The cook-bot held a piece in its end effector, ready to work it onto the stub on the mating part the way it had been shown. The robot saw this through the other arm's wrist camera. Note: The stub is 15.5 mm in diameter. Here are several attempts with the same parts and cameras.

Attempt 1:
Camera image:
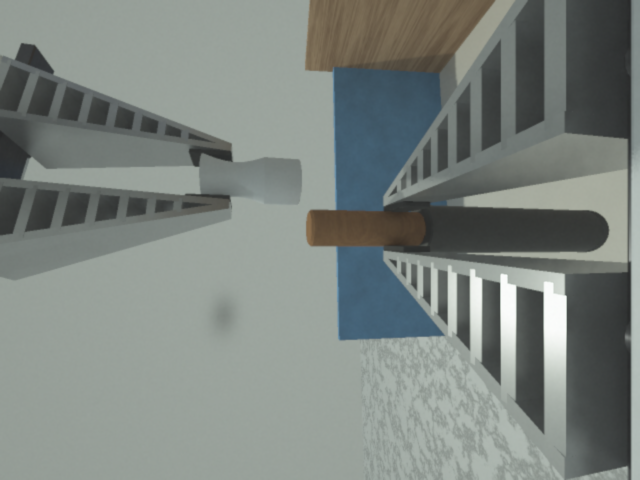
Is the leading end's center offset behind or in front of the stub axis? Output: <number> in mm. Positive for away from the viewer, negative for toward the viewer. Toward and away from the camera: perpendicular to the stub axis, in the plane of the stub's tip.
21.9

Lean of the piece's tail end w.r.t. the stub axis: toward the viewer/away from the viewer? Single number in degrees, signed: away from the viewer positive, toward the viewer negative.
0

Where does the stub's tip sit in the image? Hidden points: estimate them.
(308, 227)

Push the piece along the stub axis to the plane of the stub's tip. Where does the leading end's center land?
(301, 182)

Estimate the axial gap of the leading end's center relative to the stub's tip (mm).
1.5 mm

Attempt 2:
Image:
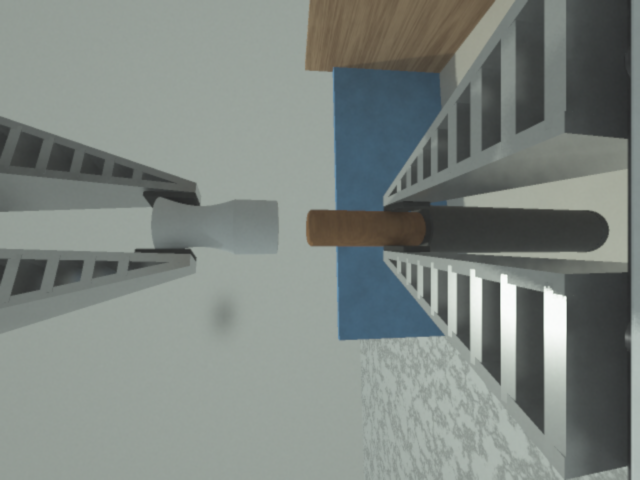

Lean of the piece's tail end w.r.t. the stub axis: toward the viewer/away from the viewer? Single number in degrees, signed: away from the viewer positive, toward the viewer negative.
0

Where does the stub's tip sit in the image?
(308, 227)

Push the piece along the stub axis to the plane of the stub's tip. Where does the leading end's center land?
(308, 227)

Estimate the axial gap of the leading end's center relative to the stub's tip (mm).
13.2 mm

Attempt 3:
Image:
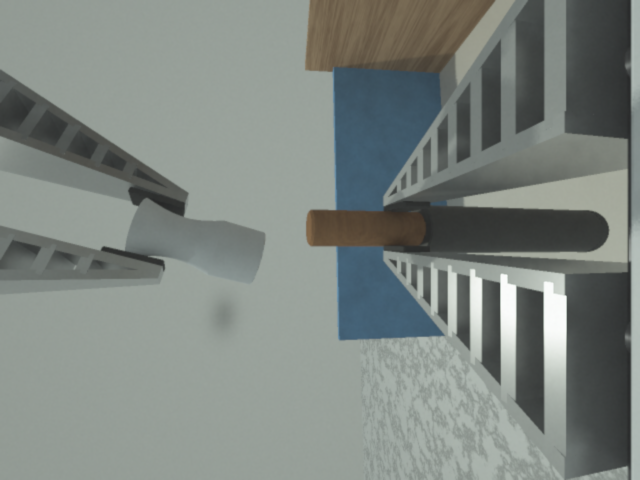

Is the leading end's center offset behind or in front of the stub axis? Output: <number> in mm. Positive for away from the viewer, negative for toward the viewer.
0.6

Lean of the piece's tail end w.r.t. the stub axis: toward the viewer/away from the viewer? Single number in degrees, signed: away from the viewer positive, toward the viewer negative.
-9

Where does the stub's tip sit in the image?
(308, 227)

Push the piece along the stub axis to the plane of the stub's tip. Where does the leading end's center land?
(308, 257)

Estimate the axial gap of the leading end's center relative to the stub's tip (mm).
21.1 mm

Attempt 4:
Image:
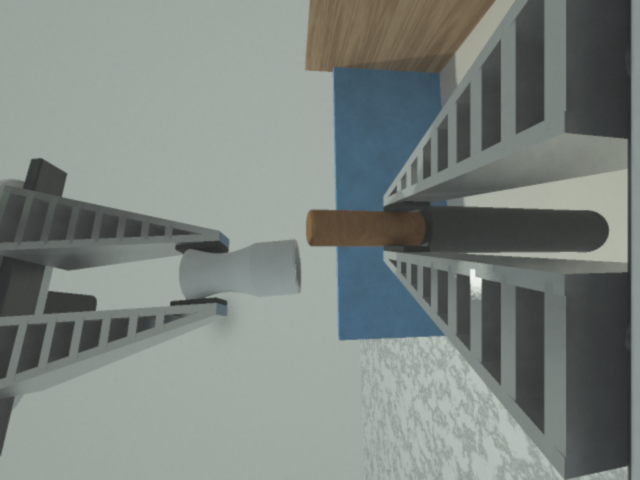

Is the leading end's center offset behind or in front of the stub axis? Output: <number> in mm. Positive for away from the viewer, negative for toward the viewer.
-3.9

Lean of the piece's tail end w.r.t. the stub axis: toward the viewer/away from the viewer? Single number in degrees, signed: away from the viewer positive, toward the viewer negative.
15

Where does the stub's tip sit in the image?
(308, 227)

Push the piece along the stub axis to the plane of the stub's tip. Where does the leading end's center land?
(310, 266)

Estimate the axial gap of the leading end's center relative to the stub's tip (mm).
5.0 mm

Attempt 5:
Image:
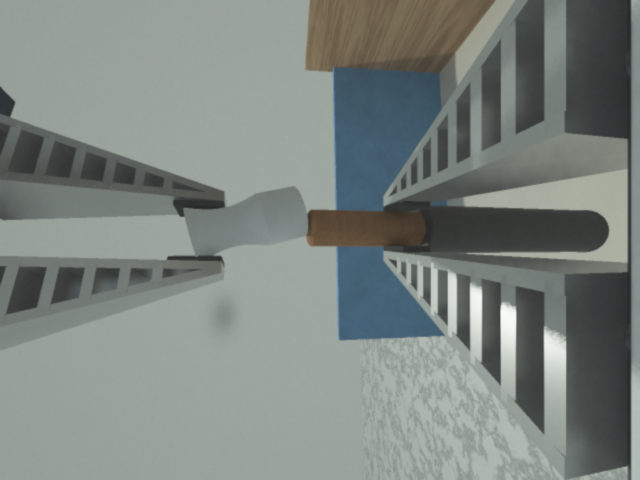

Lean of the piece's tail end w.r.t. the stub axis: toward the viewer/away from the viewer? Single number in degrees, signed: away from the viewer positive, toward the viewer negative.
-8

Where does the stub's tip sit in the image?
(308, 227)

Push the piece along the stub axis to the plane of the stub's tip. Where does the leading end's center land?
(307, 211)

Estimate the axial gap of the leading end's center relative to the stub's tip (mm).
3.7 mm

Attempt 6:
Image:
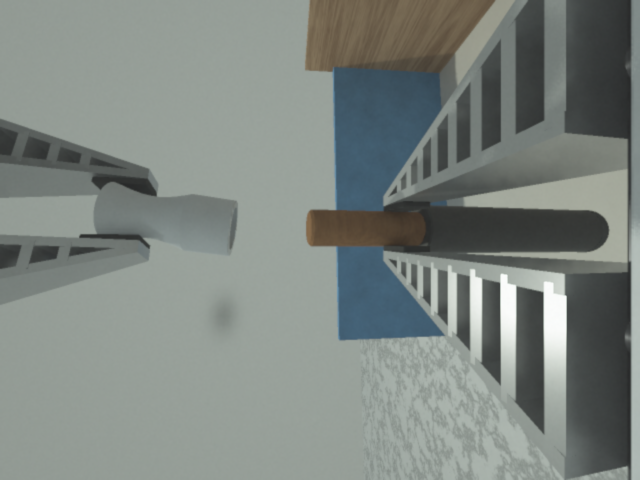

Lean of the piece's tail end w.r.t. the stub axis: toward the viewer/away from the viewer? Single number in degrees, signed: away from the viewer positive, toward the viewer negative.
3

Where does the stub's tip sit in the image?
(308, 227)

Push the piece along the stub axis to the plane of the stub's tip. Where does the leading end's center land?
(309, 229)

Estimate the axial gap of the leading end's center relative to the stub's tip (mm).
30.1 mm

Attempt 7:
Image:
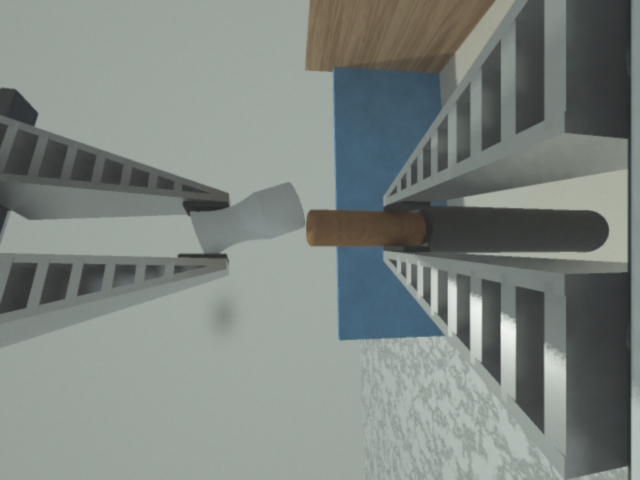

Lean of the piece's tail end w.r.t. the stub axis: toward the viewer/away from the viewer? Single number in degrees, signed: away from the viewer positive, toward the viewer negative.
-4

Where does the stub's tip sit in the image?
(308, 227)

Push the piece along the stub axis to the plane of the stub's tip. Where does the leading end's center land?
(304, 205)

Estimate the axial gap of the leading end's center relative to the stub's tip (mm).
3.7 mm

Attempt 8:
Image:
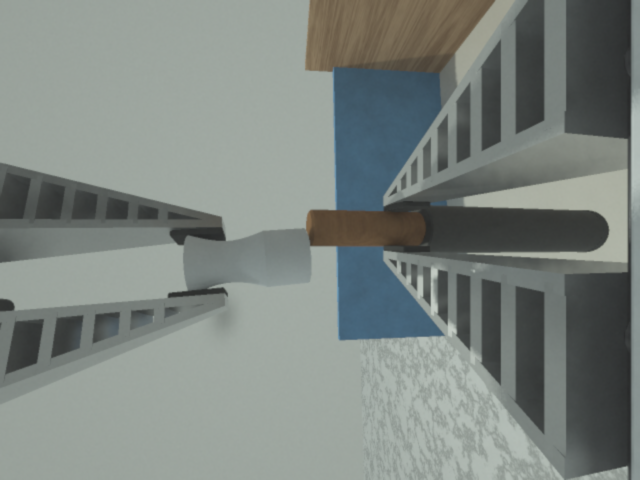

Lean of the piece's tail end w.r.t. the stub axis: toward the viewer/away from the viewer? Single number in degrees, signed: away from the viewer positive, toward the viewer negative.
0

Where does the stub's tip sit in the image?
(308, 227)

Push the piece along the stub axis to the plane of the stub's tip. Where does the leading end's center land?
(311, 255)

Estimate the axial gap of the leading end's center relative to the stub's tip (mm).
1.9 mm
